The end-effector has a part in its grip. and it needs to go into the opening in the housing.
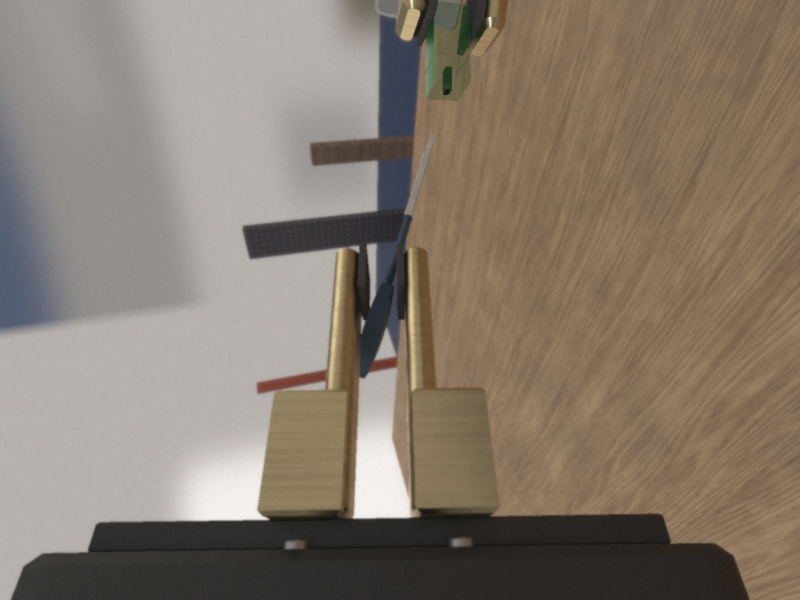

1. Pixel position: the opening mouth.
[447, 92]

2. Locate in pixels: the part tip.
[433, 136]

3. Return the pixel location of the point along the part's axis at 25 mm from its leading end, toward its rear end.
[410, 210]

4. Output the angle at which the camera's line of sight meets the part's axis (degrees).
69°

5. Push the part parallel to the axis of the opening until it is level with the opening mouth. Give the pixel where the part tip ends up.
[432, 94]

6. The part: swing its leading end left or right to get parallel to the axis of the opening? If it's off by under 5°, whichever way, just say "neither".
left

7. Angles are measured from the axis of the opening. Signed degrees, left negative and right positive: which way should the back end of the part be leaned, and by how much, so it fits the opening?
+17°

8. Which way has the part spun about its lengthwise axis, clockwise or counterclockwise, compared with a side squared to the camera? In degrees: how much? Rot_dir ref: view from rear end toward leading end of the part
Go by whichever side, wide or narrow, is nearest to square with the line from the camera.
Hard to tell from this view: somewhere between 16° clockwise and 24° counterclockwise. A closer look or another angle would help.

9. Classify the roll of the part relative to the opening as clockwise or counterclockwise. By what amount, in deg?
Hard to tell from this view: probably between 9° counterclockwise and 48° counterclockwise. A closer look or another angle would help.

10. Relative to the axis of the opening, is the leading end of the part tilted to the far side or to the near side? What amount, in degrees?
far side, 4°

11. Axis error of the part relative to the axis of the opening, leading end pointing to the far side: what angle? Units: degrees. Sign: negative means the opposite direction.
4

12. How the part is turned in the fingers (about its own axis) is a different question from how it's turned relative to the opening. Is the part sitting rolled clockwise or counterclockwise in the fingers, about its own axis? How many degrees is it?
Unclear from this view: probably between 1° clockwise and 39° counterclockwise. A closer look or another angle would help.
